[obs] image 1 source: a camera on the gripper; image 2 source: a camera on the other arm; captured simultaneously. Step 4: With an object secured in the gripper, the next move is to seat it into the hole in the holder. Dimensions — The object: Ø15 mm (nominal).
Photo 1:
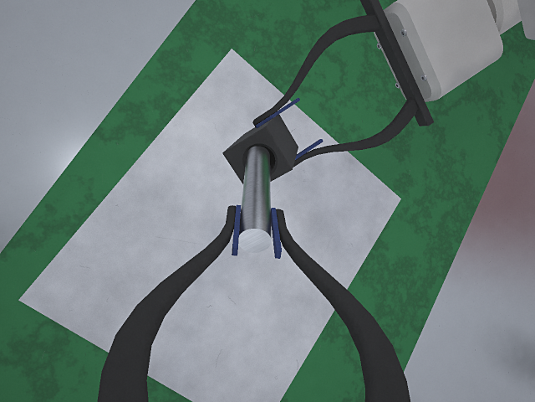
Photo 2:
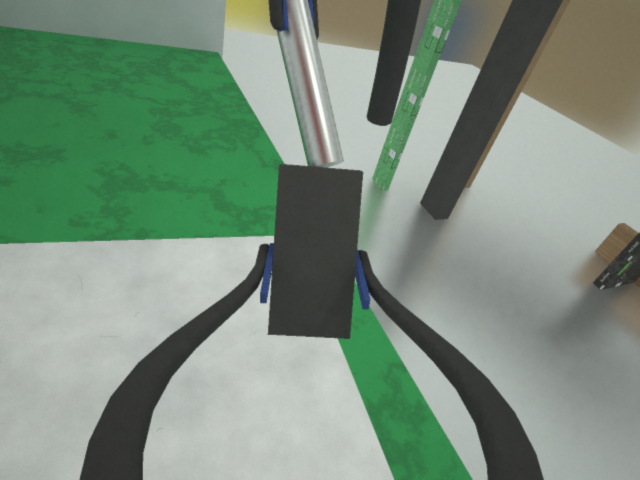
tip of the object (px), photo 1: [258, 156]
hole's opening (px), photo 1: [259, 161]
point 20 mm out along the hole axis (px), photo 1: [254, 170]
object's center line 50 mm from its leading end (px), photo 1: [256, 205]
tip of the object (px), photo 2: [326, 165]
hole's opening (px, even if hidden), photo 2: [317, 171]
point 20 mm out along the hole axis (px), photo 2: [320, 122]
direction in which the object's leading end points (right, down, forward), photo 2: [0.23, 0.97, 0.06]
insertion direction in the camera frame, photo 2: [-0.07, 1.00, 0.06]
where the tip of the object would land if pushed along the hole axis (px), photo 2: [325, 171]
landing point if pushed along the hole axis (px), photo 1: [258, 155]
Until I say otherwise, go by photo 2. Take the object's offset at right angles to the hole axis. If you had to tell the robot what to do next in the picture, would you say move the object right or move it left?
I'd say move it left.
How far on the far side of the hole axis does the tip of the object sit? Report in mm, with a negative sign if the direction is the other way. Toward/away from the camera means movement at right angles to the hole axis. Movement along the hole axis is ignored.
-1
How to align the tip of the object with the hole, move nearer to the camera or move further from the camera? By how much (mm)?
further, 1 mm
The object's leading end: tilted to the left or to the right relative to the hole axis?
right
